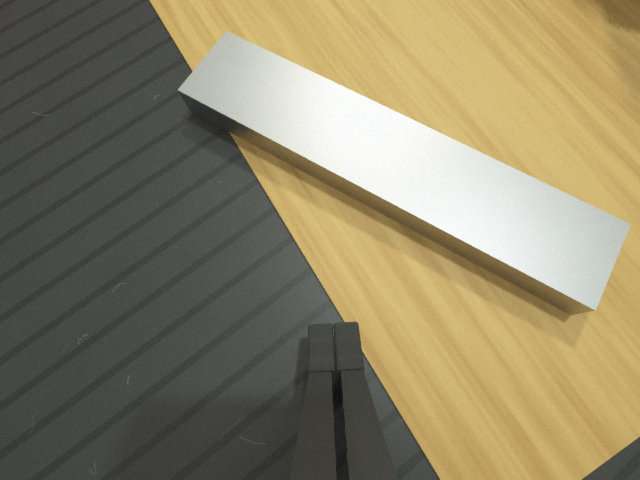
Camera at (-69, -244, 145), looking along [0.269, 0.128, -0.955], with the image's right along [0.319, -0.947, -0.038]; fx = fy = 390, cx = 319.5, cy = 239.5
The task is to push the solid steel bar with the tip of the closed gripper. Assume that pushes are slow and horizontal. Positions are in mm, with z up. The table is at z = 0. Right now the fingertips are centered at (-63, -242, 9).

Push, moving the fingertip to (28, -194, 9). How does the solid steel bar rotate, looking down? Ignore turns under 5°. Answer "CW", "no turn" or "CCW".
CW
